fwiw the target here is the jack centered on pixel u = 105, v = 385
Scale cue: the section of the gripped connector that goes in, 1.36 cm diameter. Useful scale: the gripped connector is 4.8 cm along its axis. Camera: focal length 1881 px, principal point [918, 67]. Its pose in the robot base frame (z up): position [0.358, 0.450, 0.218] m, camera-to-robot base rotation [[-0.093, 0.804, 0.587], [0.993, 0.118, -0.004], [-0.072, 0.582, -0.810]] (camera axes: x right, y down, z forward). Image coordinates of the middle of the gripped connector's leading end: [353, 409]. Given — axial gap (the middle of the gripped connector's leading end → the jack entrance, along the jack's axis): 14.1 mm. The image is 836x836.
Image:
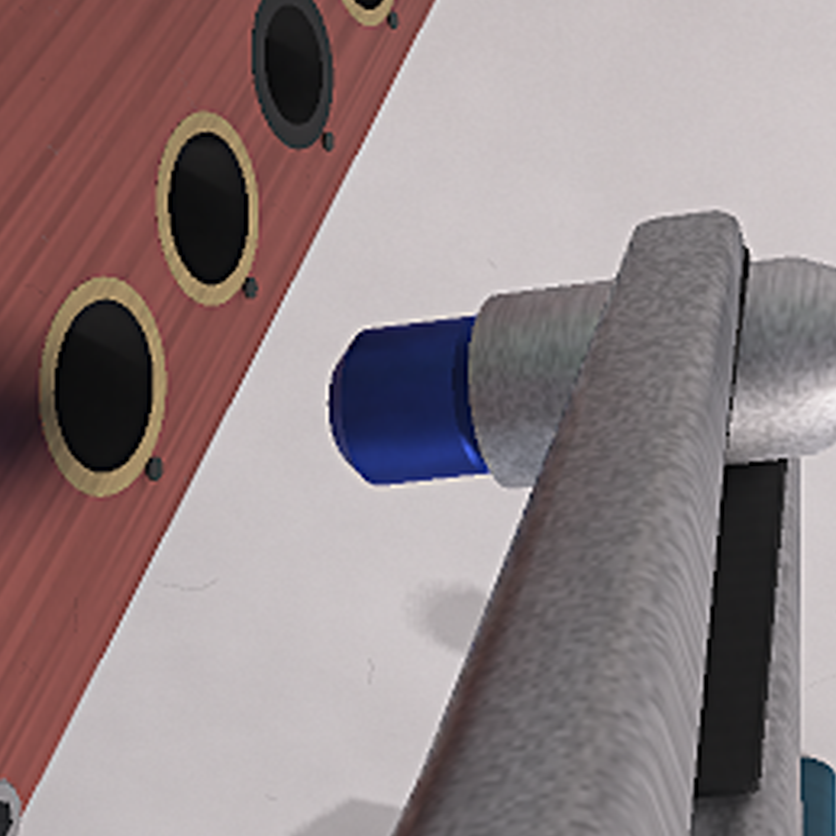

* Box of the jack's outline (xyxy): [53, 299, 153, 473]
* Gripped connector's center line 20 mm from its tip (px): [572, 382]
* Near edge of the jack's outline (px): [53, 387]
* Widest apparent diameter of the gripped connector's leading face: 110 px
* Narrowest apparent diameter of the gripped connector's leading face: 48 px
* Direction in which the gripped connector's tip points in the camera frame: [-0.98, 0.14, 0.13]
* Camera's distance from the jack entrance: 16.8 cm
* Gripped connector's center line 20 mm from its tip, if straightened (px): [572, 396]
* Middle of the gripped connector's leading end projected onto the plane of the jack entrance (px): [203, 418]
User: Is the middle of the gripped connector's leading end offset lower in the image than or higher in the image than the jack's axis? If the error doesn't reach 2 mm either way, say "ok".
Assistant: Lower
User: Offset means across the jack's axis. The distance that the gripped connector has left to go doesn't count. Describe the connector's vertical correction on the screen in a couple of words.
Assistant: Move it up
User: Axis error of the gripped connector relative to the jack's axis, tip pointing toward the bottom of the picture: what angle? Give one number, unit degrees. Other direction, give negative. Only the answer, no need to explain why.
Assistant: +3
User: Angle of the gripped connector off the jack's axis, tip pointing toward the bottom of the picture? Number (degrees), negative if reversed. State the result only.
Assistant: +3
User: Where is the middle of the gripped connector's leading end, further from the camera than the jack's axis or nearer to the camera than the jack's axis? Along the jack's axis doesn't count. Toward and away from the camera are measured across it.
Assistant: Further
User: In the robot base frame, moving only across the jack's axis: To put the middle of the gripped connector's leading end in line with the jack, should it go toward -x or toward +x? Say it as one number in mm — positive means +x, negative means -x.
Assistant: -12.3
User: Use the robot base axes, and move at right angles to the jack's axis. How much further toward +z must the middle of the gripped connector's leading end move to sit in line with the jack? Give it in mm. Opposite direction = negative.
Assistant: +8.6
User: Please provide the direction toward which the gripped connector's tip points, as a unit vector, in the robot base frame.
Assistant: [0.28, -0.96, 0.05]
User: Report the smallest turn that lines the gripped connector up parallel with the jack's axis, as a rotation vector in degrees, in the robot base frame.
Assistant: [3, 1, -2]
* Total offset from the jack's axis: 15.3 mm
